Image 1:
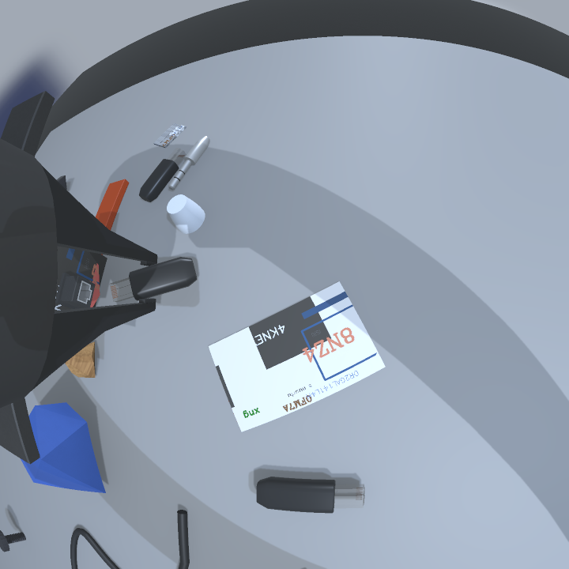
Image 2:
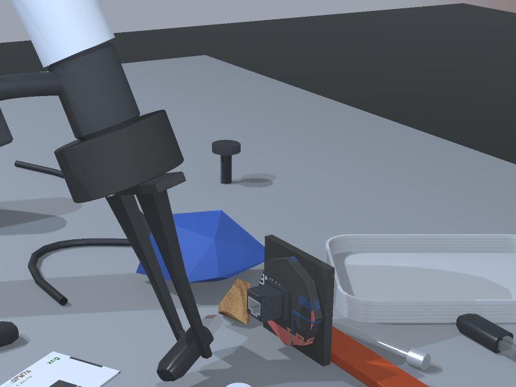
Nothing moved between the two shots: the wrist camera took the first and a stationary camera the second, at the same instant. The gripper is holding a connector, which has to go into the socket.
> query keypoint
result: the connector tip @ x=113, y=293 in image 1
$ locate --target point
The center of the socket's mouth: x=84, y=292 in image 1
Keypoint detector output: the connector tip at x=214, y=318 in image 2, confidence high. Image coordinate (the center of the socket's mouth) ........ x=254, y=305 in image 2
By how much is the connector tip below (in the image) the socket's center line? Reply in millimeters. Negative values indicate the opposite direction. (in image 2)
0.9
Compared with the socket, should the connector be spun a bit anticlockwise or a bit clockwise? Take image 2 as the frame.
clockwise
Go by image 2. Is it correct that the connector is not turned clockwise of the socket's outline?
Yes
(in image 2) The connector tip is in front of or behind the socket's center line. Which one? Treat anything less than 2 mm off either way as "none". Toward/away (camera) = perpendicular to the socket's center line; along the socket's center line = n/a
none
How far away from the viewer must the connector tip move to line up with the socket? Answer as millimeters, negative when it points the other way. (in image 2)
-0.5
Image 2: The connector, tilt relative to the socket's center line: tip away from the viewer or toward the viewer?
away
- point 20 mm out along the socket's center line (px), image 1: x=101, y=292
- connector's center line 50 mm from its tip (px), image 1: x=186, y=271
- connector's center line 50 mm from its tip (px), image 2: x=170, y=370
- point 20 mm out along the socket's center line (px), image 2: x=228, y=313
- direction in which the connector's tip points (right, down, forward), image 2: [0.51, -0.54, 0.67]
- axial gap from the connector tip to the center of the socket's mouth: 30.9 mm
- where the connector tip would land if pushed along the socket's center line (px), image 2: x=254, y=307
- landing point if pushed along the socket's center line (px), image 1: x=85, y=292
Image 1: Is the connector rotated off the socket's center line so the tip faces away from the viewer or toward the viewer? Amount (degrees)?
toward, 25°
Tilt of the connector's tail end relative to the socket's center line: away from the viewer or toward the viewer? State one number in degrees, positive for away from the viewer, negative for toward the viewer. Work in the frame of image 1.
25
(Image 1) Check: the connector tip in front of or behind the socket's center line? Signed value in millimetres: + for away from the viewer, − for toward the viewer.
1.0
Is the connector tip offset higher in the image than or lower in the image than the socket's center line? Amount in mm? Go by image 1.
lower, 0.3 mm
